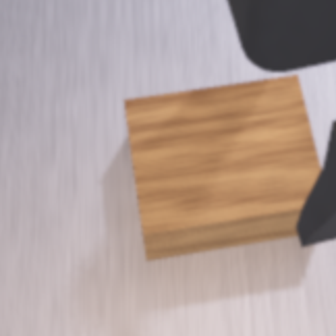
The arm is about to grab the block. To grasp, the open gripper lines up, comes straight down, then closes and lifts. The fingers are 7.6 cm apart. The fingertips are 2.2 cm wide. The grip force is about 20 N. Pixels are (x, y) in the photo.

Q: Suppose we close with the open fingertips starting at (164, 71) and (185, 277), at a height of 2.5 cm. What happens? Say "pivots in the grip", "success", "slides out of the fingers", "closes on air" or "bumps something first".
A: success
